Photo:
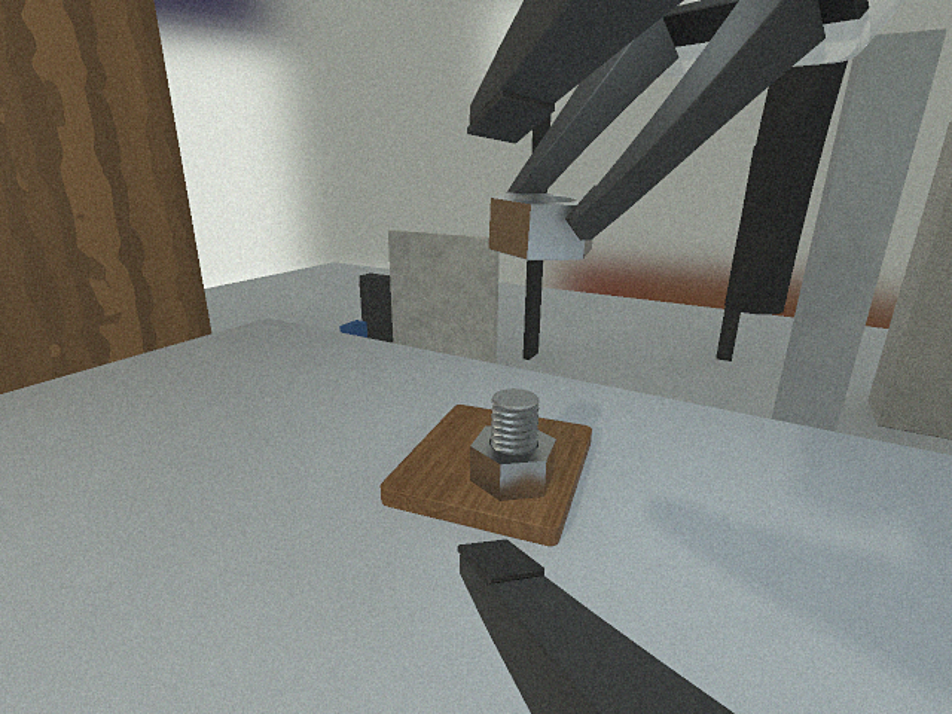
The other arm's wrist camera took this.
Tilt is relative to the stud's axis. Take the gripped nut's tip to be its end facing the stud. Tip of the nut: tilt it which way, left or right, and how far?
2° to the right
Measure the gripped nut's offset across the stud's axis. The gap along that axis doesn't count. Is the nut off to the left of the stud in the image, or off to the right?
It's off to the right.
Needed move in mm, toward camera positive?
-13 mm
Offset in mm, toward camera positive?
13 mm
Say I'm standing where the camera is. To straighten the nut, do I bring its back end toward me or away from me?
Away
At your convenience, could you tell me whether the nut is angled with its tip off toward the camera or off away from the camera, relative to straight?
Away
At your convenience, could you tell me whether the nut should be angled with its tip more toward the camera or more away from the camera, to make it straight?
Toward
